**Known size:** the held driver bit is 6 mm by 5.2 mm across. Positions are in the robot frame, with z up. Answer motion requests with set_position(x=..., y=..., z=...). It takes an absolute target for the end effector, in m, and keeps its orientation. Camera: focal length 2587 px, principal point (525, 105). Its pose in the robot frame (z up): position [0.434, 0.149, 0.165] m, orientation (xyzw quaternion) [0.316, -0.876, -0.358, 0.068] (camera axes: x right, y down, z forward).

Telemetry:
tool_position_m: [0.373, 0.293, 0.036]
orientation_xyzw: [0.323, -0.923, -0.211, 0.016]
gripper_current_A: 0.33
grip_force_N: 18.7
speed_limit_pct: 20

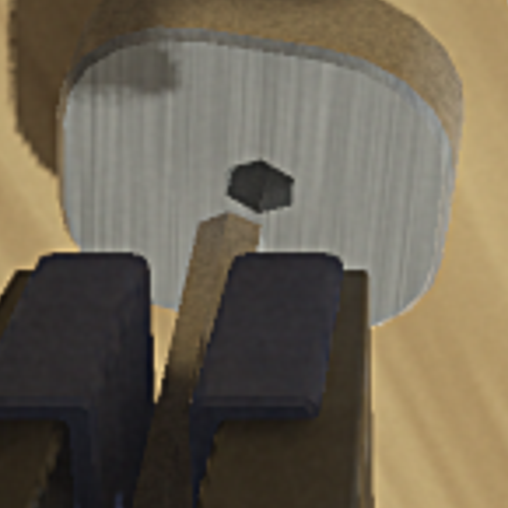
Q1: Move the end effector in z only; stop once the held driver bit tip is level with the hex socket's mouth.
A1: set_position(x=0.373, y=0.293, z=0.024)
